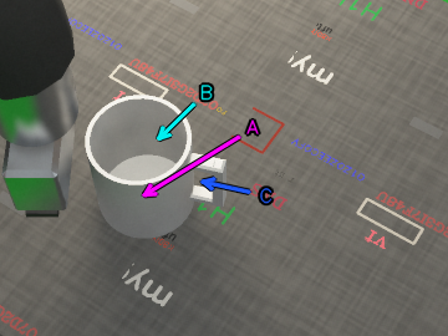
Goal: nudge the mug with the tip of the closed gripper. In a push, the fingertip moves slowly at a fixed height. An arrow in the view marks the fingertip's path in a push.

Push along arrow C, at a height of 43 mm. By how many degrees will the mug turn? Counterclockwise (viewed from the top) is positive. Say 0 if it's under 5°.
0
